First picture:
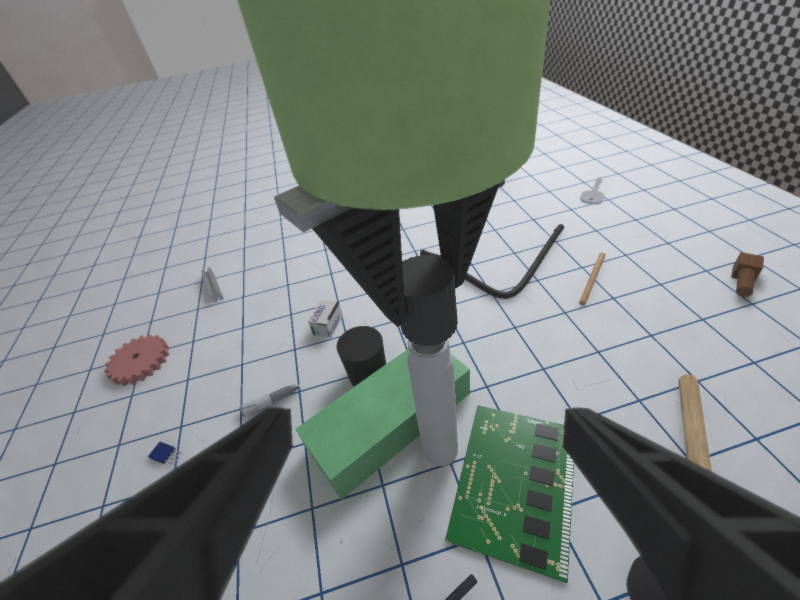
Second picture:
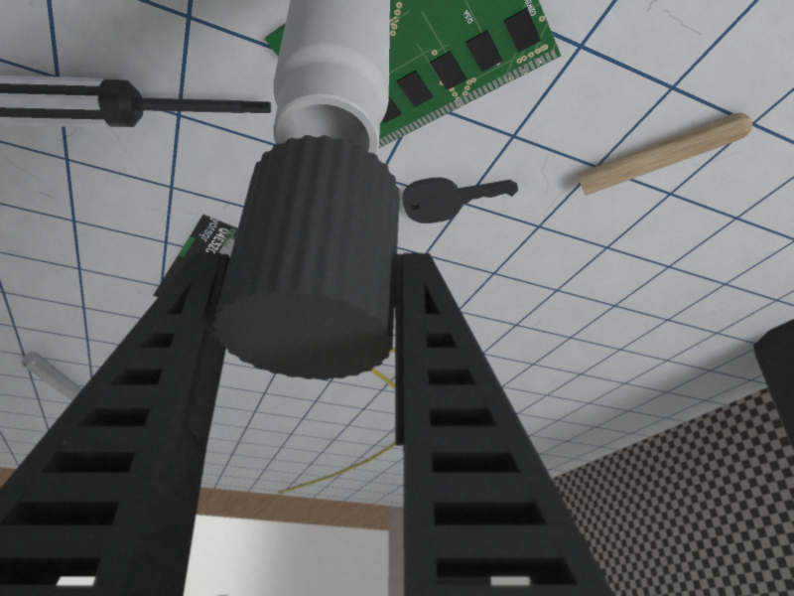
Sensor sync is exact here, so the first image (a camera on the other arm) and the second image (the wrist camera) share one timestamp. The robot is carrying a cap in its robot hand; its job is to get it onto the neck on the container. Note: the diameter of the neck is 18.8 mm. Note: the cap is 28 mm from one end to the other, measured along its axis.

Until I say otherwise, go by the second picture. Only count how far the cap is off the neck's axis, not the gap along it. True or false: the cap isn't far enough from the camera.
False

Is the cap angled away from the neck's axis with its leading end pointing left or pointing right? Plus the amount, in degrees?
right, 2°

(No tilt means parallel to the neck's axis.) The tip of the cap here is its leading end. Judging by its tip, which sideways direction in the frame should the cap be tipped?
Left

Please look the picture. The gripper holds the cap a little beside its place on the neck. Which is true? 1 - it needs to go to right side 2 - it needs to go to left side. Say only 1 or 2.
2

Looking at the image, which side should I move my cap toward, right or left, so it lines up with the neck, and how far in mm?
Left, 1 mm
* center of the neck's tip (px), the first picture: [428, 341]
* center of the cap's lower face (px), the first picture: [429, 323]
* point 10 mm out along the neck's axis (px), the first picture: [426, 326]
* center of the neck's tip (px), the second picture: [326, 141]
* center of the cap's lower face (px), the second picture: [326, 194]
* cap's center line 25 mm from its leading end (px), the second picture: [307, 321]
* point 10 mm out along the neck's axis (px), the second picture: [322, 181]
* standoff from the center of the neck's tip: 12 mm
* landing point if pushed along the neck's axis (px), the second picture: [331, 146]
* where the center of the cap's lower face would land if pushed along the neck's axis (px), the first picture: [430, 341]
